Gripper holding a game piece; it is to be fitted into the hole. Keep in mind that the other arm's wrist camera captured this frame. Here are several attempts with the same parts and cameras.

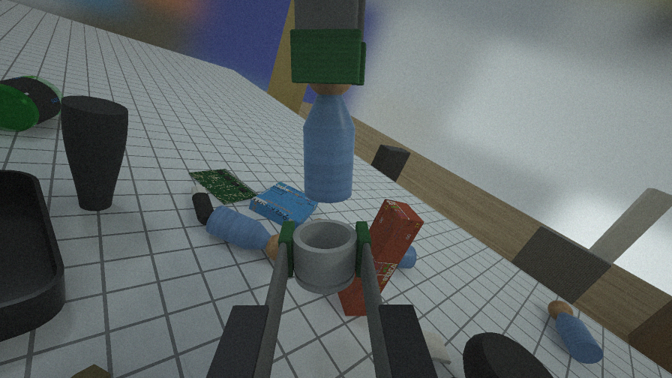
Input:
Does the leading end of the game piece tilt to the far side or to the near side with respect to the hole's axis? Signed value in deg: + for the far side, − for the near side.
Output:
+0.5

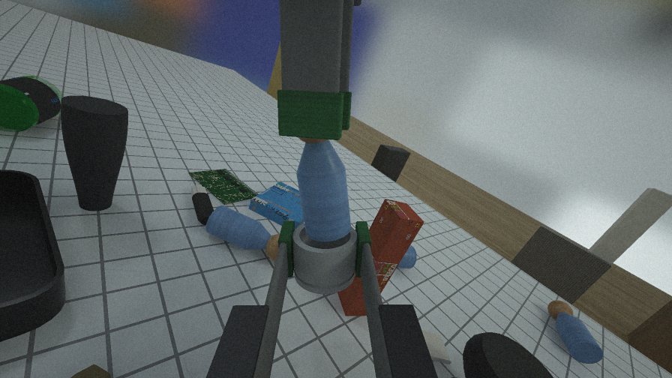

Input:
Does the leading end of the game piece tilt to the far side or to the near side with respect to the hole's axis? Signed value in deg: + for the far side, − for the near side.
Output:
-1.3

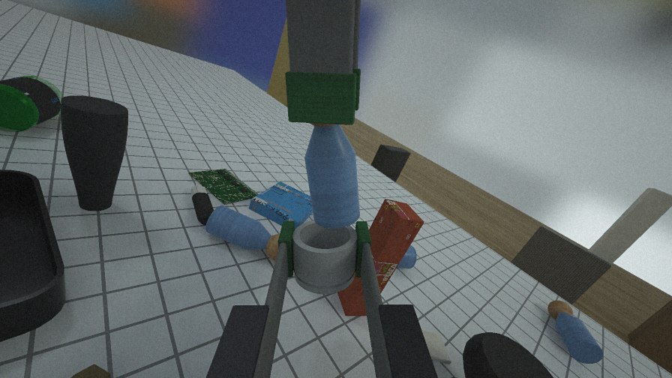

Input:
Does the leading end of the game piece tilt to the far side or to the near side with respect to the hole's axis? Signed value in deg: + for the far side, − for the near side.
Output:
+2.7

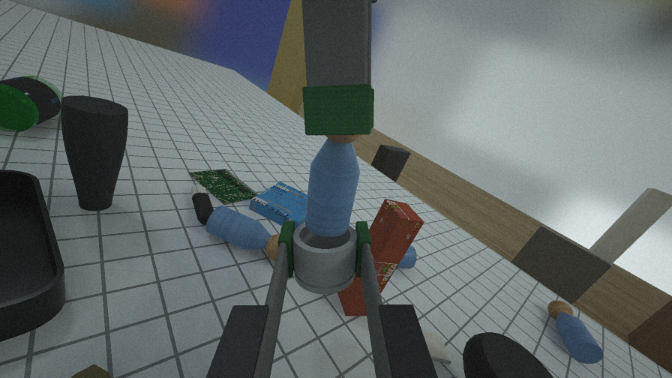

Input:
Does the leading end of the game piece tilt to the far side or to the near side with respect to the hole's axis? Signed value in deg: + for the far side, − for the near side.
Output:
+8.1
